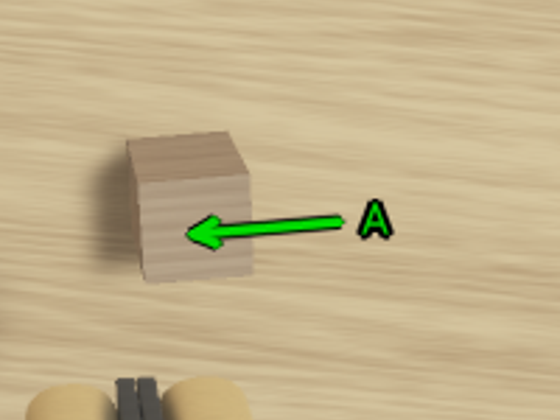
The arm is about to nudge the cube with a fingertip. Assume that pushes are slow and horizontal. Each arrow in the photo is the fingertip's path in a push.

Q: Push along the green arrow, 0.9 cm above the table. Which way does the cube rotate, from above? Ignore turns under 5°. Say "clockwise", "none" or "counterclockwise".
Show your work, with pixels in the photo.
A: The push goes from (338, 222) to (193, 234).
In the photo, it goes mostly left.
The center of mass is at (187, 204).
The push's line passes below the center of mass.
Pushing left, below the center of mass, turns it clockwise.
Answer: clockwise
